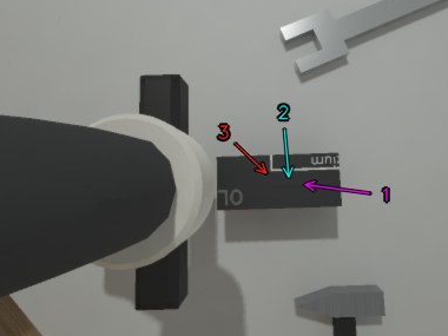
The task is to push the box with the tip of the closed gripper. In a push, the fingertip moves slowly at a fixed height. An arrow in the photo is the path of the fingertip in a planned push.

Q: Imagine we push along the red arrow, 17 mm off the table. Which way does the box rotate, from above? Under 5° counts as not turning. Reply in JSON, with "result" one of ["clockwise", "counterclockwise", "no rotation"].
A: {"result": "counterclockwise"}
